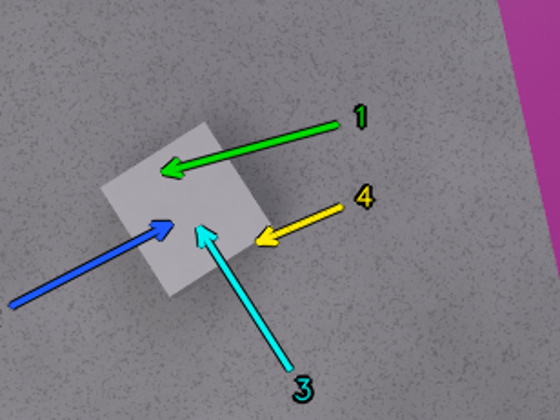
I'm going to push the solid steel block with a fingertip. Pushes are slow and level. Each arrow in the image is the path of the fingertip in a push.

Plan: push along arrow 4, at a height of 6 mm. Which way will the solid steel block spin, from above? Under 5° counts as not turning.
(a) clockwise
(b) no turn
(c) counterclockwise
a
